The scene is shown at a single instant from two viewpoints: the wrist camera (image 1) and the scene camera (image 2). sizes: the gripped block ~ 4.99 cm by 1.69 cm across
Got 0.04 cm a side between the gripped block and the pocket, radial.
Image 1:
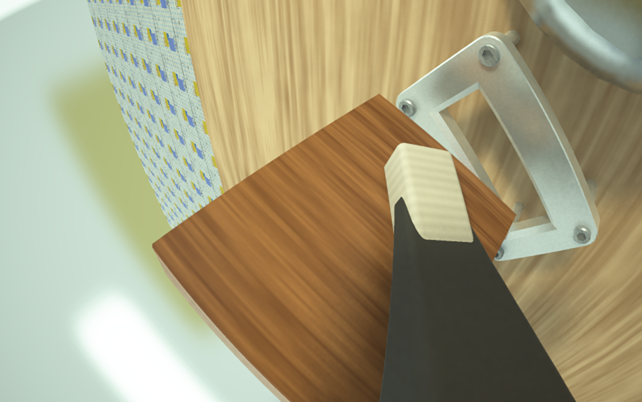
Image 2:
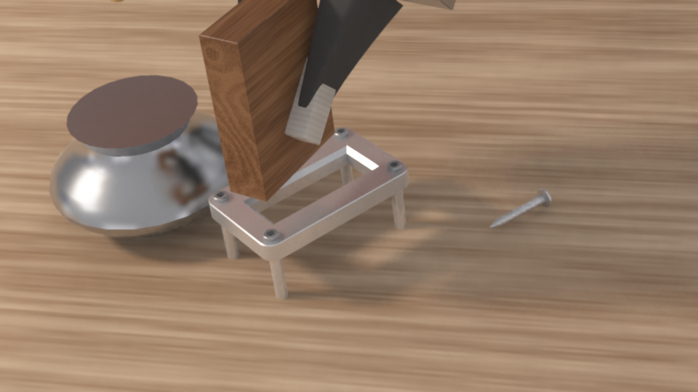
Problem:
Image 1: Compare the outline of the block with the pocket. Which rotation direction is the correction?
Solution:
Clockwise
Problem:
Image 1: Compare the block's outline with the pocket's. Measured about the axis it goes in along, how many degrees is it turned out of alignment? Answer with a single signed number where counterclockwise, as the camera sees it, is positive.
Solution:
+21 degrees
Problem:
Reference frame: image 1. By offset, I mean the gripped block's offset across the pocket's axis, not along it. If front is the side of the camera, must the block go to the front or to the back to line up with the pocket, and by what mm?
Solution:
To the back, 1.3 mm.
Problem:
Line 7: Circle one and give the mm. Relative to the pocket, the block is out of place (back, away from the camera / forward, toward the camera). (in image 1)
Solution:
Forward, toward the camera, 1.3 mm
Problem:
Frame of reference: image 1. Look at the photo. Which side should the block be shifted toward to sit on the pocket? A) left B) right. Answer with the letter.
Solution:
B
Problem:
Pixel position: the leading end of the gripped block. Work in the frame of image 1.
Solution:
(434, 169)
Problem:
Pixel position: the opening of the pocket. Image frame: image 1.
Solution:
(496, 169)
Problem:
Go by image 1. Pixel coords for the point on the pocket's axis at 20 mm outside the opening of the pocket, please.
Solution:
(474, 203)
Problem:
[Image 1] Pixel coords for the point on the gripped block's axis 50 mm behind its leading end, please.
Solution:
(315, 291)
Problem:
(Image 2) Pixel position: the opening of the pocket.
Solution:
(311, 183)
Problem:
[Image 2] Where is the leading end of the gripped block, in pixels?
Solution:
(284, 162)
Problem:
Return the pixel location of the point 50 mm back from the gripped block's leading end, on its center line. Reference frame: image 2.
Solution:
(265, 53)
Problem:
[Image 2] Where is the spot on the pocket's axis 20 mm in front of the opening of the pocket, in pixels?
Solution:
(305, 144)
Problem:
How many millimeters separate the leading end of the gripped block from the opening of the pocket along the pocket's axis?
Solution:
21.1 mm
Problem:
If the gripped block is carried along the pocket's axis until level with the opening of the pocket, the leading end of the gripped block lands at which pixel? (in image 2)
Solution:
(291, 204)
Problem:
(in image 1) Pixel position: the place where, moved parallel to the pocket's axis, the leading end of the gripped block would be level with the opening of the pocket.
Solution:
(462, 138)
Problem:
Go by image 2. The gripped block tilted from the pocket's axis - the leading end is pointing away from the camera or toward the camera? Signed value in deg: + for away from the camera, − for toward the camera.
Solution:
0
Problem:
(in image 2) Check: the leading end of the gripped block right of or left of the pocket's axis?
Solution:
Left
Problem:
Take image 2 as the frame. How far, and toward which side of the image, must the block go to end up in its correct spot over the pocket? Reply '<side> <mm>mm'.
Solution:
right 9.5mm
